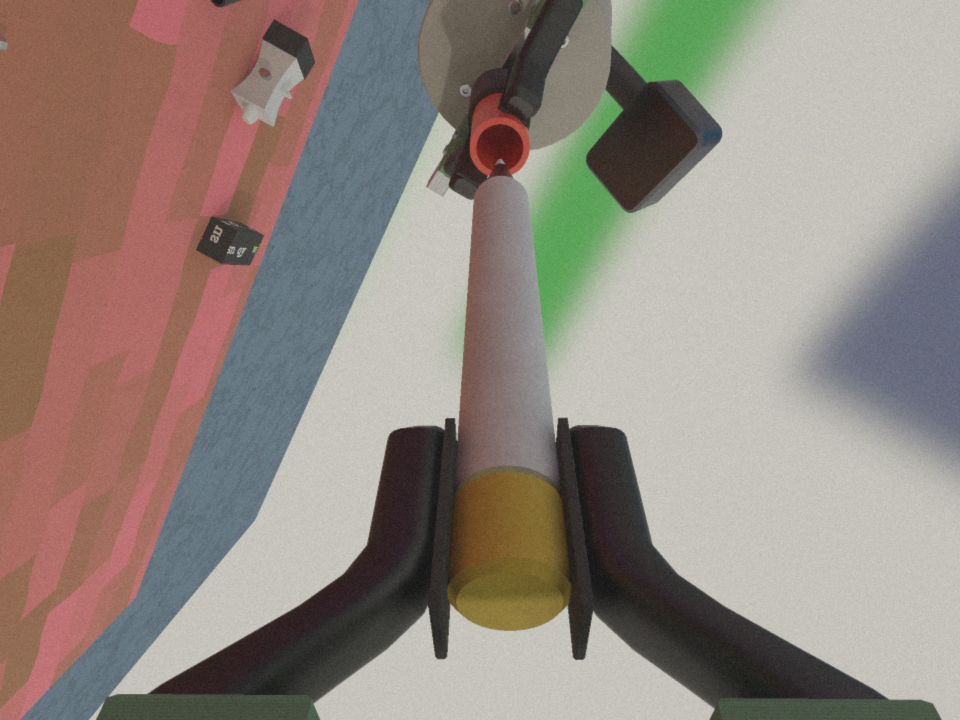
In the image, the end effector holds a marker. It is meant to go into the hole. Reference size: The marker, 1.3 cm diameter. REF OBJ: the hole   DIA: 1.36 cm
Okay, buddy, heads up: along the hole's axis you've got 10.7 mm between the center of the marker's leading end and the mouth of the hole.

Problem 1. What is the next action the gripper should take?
It's lined up and straight, so slide it straight in.

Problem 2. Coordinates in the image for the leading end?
[500, 161]

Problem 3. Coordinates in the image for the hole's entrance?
[499, 148]

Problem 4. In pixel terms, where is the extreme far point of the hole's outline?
[500, 171]

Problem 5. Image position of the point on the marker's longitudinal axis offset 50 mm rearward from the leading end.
[501, 246]

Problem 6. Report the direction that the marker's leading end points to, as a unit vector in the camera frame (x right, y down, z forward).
[0.01, -0.61, 0.79]

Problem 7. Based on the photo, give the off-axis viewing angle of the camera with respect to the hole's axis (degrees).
18°

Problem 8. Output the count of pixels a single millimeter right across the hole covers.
3.5

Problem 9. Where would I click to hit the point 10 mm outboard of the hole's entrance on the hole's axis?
[500, 160]

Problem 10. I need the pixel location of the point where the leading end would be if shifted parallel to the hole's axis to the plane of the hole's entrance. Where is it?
[499, 148]

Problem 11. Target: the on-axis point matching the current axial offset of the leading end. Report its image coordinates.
[500, 161]
